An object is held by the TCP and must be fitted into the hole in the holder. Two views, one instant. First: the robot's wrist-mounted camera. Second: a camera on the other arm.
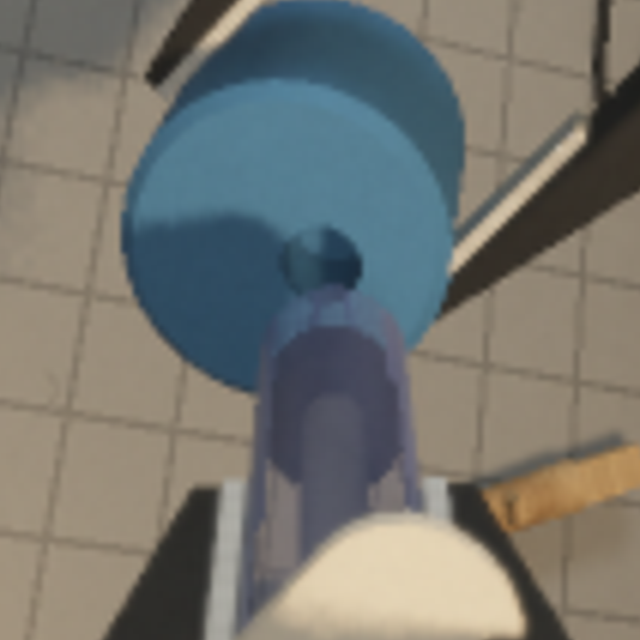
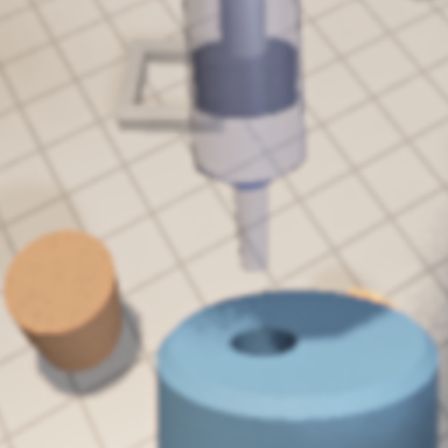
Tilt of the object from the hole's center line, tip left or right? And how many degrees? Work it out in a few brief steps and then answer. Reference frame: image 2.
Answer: Tip at (254, 265)
30 mm back along its center line: (242, 20)
If it were straight, that would be at (255, 13)
The difference has a component of 12.2 px left
At about 8.73 px/mm, that's 12.2 / 8.73 = 1.4 mm
Its tail end leans asin(1.4 / 30) = 3° that way, so its tip points right
Answer: Right, 3 degrees
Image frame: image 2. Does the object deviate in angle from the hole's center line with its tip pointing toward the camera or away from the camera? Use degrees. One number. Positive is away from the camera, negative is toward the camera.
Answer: +8
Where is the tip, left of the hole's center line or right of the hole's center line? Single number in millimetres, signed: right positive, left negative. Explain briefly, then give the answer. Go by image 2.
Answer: Tip at (254, 265), hole at (264, 342)
Gap along the axis ≈ 10.4 mm
Pushed straight in, it lands at (254, 351)
Its miss has a component of 9.1 px left
Scale that way ≈ 8.35 px/mm
Offset = 9.1 / 8.35 = 1.1 mm
Answer: -1.1
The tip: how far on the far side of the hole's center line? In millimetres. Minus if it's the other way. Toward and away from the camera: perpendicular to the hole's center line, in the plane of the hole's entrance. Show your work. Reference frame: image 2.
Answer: Image 2: tip at (254, 265), hole at (264, 342)
Image 1: tip at (332, 301), hole at (321, 265)
Let g be the gap along the axis, d the offset away from image 2's camera, and s the offset to the right in image 2
s ≈ -1.1 mm
In image 2 it looks 8.5 mm out along the axis: 0.92 g + 0.4 d = 8.5
In image 1 it looks 2.9 mm out along the axis: 0.43 g + 0.82 d - 0.37 s = 2.9
Solving: g = 10.3 mm, d = -2.3 mm
Answer: -2.3
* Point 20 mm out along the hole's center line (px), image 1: (293, 360)
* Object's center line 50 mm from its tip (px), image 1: (335, 579)
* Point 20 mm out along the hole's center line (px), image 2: (264, 179)
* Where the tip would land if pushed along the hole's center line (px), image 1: (344, 255)
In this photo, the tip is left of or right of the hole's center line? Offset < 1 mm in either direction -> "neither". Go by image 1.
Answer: Right
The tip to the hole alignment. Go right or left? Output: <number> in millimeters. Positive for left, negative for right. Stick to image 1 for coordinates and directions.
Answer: +2.0
